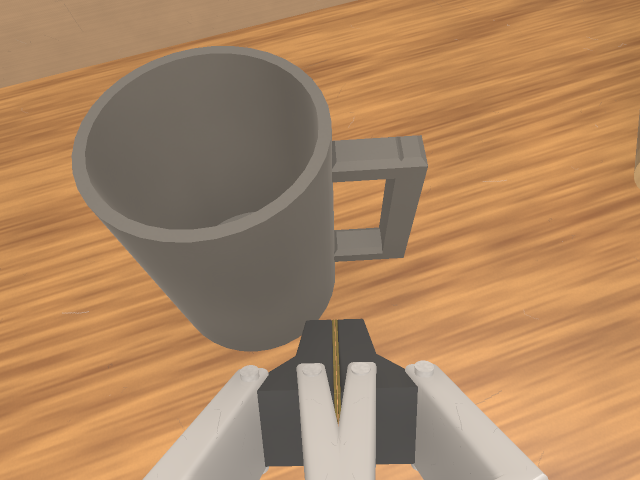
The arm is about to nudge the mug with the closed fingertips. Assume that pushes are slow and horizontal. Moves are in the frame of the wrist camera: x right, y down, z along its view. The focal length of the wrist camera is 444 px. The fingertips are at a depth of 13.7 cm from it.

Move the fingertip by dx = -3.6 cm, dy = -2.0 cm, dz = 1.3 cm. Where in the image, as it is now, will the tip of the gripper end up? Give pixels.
(226, 285)

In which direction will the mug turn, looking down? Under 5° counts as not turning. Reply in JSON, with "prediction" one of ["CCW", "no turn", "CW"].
{"prediction": "CW"}

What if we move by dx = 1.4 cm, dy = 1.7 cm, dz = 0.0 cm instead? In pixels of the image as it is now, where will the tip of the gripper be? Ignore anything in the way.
(379, 408)

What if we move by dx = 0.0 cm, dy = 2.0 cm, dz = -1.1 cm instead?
(337, 431)
